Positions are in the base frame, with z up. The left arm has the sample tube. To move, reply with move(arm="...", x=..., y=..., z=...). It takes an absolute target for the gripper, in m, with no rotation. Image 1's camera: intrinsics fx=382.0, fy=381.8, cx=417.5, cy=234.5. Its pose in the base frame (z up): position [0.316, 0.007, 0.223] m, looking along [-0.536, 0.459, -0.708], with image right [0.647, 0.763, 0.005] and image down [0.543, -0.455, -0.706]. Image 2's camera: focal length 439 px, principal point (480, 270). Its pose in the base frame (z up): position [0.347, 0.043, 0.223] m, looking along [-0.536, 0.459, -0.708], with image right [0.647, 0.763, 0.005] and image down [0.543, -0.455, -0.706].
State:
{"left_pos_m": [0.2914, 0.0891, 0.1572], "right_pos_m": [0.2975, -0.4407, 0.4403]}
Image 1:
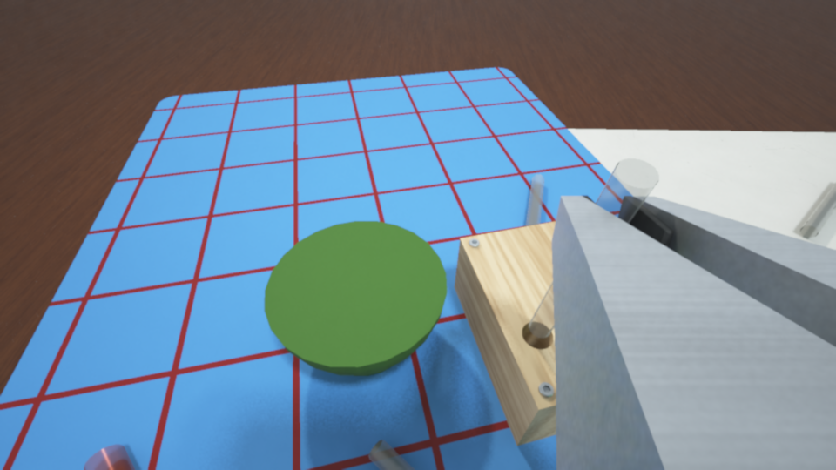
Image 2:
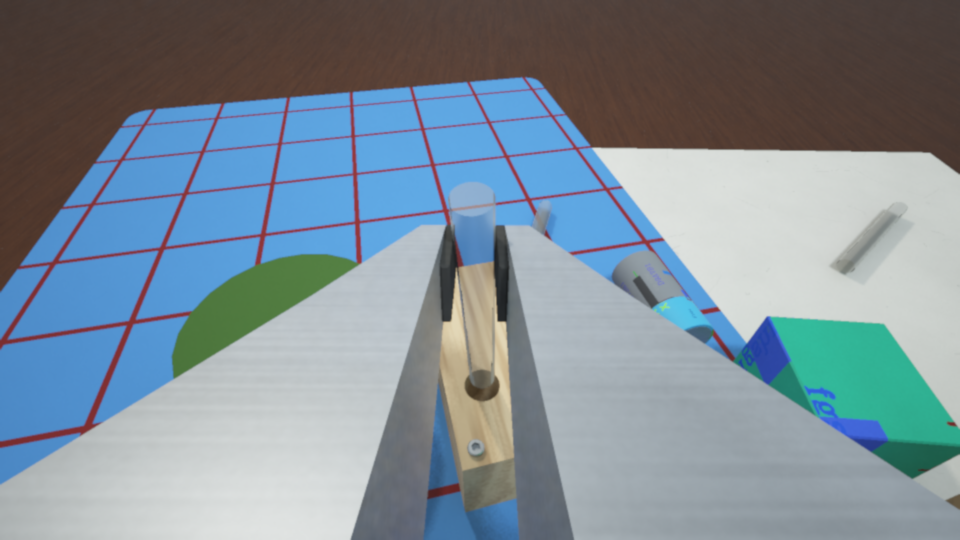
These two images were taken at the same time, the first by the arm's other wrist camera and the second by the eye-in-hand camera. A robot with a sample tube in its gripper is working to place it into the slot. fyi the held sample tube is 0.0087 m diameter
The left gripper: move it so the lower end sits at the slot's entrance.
move(arm="left", x=0.2919, y=0.0887, z=0.1531)
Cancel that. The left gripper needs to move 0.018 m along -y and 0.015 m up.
move(arm="left", x=0.2914, y=0.0711, z=0.1722)
